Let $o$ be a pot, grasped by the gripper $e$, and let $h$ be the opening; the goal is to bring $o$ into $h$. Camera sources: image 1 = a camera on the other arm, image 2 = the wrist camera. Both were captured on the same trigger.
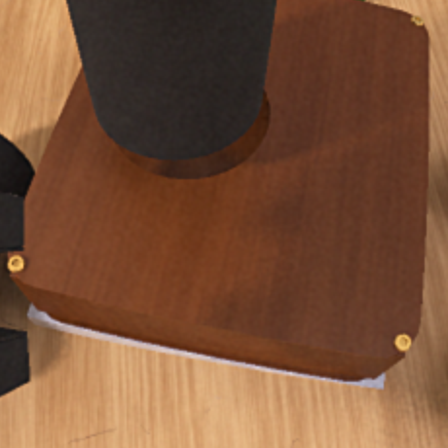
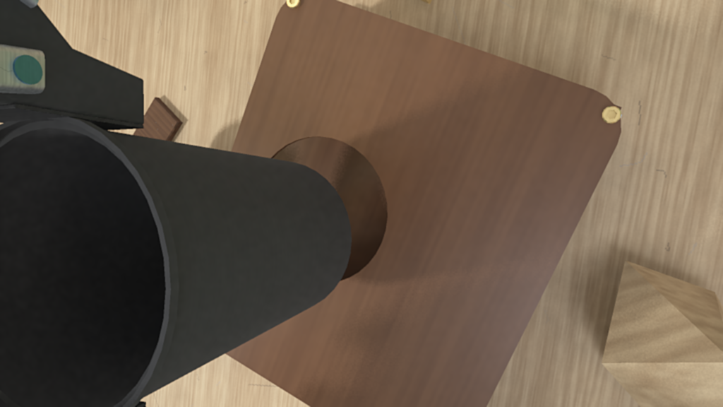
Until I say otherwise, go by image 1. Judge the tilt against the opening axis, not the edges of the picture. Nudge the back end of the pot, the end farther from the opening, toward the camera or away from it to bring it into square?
Toward the camera
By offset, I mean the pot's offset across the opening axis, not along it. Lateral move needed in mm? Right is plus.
4 mm
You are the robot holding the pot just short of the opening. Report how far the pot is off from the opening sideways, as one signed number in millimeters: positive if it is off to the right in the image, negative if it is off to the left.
-4 mm
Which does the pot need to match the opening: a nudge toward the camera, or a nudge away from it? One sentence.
It needs a nudge away from the camera.
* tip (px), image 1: [177, 91]
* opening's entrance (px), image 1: [188, 109]
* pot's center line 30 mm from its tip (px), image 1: [173, 18]
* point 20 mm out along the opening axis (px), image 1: [188, 71]
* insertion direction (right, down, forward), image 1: [-0.09, 0.44, 0.89]
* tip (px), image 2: [281, 236]
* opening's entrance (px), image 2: [316, 210]
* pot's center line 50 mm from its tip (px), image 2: [185, 252]
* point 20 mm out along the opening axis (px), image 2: [292, 215]
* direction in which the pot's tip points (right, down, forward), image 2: [0.35, -0.02, 0.94]
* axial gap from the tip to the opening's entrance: 20 mm
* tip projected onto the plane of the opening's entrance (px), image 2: [306, 229]
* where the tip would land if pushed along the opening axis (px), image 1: [179, 128]
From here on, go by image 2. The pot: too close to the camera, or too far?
Too far
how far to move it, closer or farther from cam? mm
closer, 6 mm
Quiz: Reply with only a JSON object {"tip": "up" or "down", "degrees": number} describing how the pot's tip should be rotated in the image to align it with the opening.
{"tip": "up", "degrees": 3}
